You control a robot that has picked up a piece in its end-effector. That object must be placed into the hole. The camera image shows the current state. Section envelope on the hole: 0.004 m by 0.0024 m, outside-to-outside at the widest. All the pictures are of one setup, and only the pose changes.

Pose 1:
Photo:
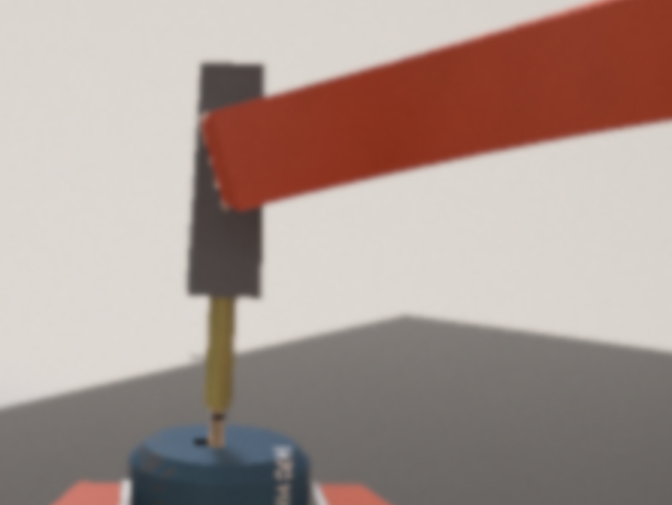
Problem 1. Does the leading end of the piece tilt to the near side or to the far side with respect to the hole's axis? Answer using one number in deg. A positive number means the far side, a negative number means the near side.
0
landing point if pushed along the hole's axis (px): (216, 445)
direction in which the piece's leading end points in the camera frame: [-0.03, 0.96, 0.26]

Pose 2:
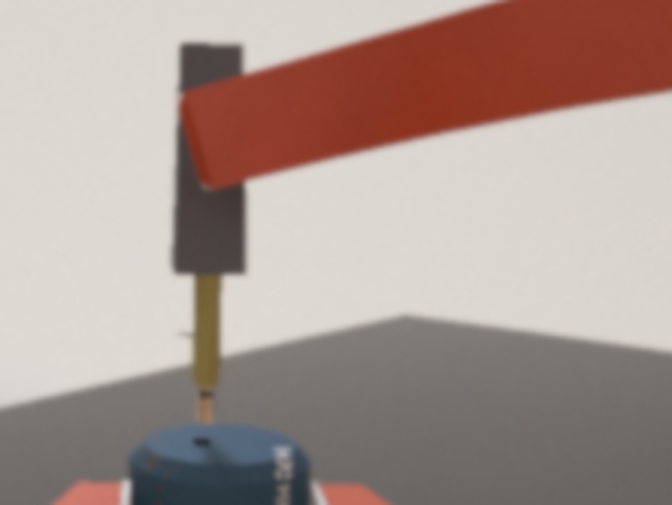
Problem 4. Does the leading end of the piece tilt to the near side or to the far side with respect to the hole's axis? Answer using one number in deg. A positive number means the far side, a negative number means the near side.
0
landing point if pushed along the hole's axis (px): (204, 440)
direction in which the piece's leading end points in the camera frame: [0.00, 0.96, 0.26]
